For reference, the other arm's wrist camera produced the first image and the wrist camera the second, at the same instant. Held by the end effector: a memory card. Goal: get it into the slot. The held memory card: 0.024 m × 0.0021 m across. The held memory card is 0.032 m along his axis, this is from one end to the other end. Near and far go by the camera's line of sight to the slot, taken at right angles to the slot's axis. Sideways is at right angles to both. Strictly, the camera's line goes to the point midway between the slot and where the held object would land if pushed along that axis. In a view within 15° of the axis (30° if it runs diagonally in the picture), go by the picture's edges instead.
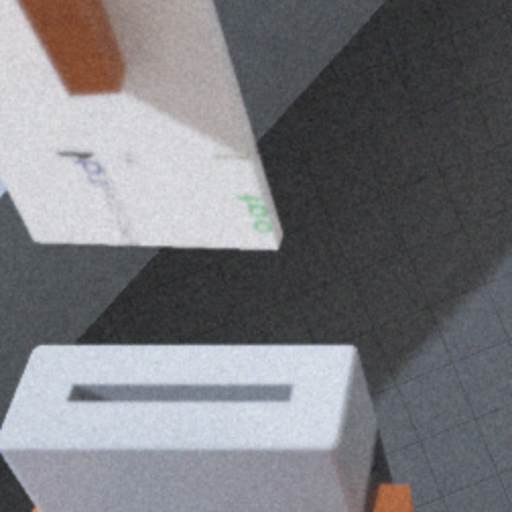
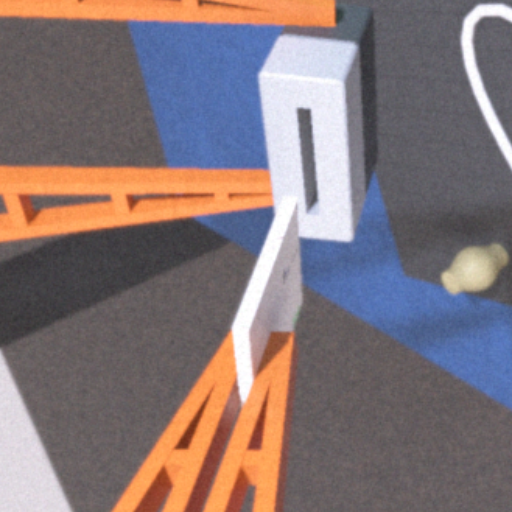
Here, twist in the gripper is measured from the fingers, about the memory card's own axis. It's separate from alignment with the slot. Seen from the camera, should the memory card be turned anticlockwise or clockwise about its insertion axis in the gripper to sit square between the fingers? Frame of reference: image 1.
Anticlockwise
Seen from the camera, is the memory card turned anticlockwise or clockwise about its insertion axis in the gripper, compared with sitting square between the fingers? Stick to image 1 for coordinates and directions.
Clockwise
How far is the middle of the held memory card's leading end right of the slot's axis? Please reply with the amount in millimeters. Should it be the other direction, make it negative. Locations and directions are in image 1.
4
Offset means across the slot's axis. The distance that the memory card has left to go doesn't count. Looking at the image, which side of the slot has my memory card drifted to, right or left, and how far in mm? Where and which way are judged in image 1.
Right, 4 mm
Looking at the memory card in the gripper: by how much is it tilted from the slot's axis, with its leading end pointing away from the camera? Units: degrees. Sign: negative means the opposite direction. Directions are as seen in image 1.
-1
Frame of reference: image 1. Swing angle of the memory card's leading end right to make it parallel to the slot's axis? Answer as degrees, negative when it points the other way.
0
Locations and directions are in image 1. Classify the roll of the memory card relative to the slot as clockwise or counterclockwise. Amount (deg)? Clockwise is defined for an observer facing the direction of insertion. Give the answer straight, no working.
Clockwise, 3°
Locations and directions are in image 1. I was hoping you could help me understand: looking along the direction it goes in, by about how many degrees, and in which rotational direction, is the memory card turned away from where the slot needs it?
3° clockwise
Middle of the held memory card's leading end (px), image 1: [159, 239]
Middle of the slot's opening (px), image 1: [180, 393]
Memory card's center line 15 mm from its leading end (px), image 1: [109, 115]
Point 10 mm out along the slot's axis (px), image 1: [153, 331]
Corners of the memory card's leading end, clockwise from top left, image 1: [42, 229], [283, 236], [278, 250], [35, 243]
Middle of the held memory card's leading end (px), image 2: [293, 251]
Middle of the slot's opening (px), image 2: [308, 163]
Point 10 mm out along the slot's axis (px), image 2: [296, 195]
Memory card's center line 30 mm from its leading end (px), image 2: [249, 376]
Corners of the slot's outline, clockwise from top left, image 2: [296, 106], [311, 108], [320, 215], [306, 214]
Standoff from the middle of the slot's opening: 21 mm
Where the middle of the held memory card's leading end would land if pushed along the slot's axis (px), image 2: [320, 180]
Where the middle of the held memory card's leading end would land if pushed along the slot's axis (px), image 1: [216, 379]
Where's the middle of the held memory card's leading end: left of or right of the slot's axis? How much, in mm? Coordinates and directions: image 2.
Right, 3 mm
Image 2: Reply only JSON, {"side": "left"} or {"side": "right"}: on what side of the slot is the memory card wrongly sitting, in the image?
{"side": "right"}
